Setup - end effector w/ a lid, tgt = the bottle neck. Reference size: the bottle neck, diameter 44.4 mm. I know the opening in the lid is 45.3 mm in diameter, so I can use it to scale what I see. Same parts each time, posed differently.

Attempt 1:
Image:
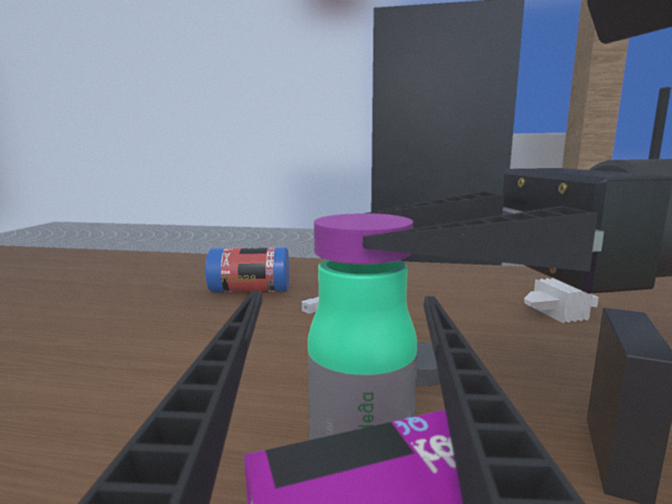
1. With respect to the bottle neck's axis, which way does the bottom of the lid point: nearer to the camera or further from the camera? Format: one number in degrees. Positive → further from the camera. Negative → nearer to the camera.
0
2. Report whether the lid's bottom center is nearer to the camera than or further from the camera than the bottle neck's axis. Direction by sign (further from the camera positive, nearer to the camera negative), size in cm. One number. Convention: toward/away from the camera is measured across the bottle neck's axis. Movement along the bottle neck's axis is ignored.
0.00
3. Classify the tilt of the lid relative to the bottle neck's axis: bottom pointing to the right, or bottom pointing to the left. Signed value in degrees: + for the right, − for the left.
0
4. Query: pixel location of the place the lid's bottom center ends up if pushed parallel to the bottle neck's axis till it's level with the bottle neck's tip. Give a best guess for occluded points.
(362, 264)

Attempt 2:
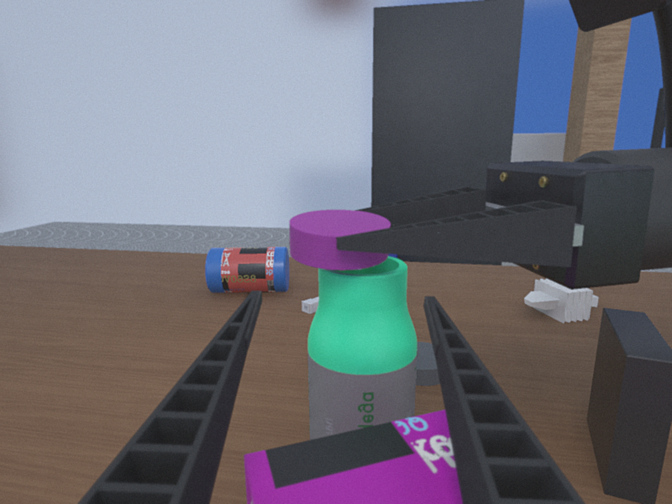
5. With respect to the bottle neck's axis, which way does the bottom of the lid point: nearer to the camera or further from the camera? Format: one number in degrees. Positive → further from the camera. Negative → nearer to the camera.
6
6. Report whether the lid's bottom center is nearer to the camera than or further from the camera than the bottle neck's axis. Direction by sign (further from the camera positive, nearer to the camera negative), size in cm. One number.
-0.41
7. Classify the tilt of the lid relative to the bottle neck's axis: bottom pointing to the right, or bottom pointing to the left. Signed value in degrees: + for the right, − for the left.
-2
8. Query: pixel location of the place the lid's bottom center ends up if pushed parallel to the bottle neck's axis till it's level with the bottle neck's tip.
(339, 266)

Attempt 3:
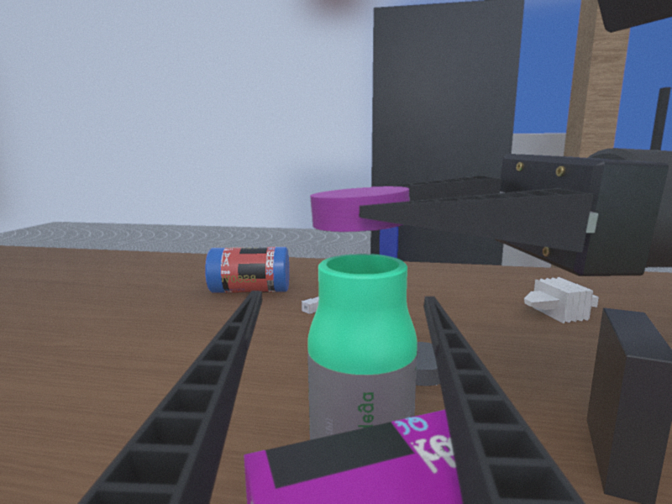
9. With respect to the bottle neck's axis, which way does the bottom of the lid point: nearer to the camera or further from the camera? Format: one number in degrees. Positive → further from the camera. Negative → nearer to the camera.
-1
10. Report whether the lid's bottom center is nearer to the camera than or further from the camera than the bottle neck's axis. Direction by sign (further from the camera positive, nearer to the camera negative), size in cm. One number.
0.32
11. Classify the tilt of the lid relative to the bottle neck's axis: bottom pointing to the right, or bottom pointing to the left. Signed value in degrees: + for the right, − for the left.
4
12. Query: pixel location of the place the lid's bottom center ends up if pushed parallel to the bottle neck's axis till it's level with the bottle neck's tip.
(360, 262)

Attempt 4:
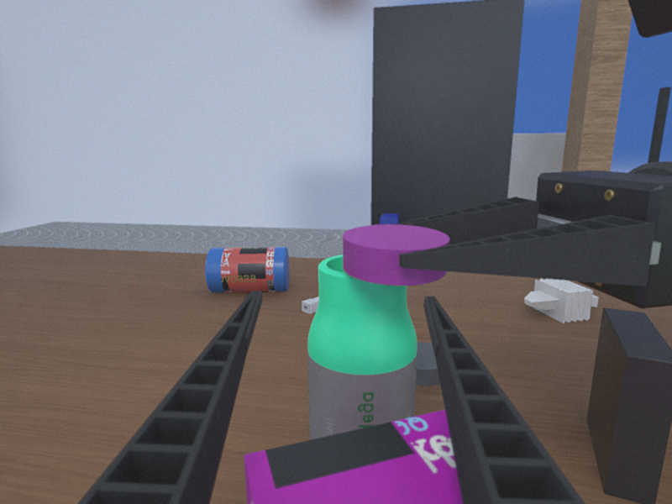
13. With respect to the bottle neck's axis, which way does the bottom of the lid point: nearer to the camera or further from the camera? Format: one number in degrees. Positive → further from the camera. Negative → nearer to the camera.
2
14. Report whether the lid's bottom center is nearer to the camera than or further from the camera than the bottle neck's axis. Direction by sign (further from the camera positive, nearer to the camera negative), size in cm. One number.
-1.32
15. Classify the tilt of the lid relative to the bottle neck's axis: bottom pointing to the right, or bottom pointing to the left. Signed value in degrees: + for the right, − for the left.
-1
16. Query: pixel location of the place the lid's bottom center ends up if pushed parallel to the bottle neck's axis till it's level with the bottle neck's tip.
(393, 272)
